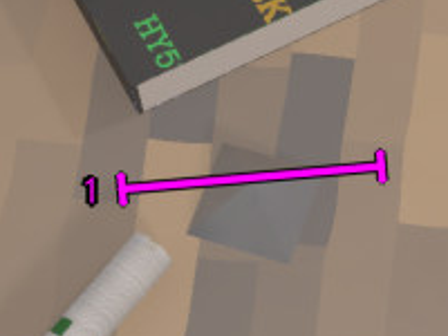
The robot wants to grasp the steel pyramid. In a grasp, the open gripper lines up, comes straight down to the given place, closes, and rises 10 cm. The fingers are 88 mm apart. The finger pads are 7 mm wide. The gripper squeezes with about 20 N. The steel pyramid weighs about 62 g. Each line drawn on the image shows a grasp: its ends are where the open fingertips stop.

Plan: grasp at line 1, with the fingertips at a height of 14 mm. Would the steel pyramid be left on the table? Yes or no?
Yes
